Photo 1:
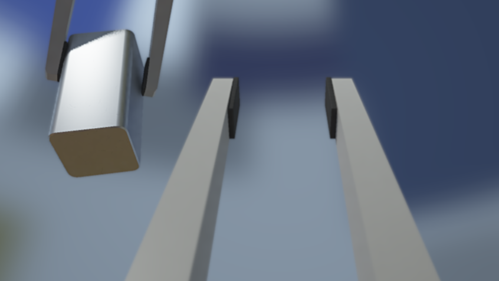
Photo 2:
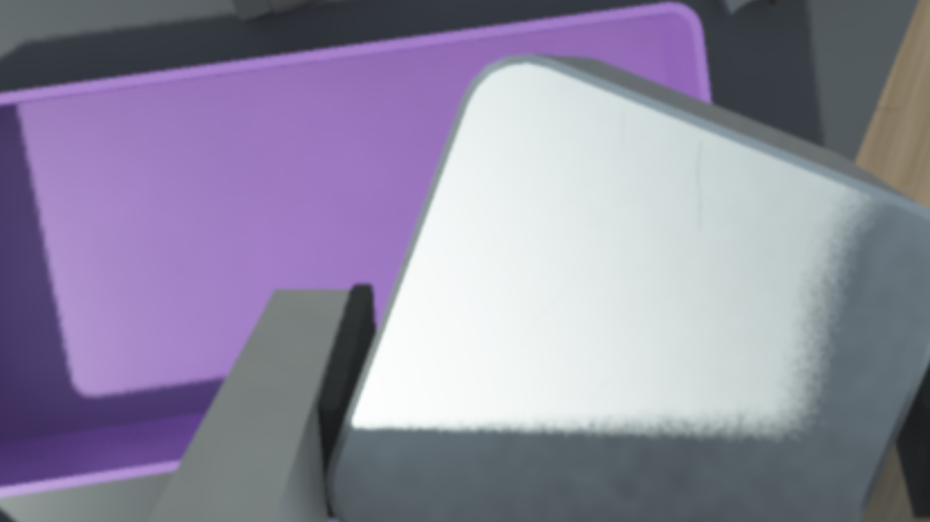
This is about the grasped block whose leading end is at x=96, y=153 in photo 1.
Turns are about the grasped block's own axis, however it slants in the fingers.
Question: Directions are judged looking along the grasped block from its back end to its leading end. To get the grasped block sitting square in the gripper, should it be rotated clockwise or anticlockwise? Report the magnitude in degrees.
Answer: 21.2 degrees anticlockwise
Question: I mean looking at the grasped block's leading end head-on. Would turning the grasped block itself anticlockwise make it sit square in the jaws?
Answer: no
